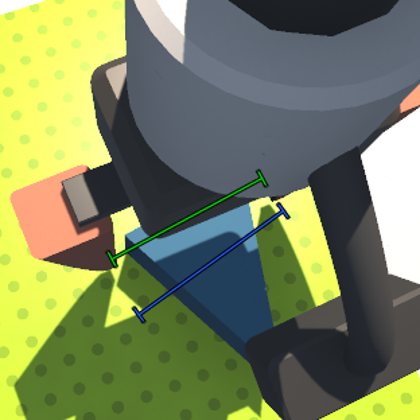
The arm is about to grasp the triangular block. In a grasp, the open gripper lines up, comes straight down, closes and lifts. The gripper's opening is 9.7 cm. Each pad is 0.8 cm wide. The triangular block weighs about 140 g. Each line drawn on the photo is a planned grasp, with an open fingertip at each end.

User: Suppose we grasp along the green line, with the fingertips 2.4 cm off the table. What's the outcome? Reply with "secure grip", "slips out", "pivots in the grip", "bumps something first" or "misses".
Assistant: secure grip
